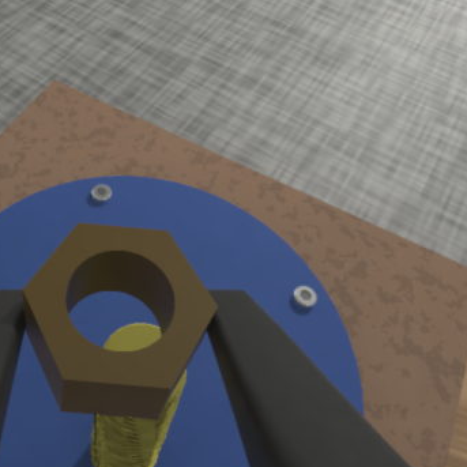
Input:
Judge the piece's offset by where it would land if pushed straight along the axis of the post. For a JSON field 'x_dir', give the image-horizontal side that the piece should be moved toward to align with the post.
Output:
right
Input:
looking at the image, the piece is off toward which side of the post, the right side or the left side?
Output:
the left side
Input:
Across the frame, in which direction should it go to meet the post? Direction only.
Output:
right
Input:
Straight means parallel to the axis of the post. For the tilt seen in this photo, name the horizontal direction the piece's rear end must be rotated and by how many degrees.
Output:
Left, 2°
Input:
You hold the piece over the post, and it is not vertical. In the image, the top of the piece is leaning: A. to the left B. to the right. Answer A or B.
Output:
B
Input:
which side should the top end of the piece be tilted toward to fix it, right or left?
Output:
left
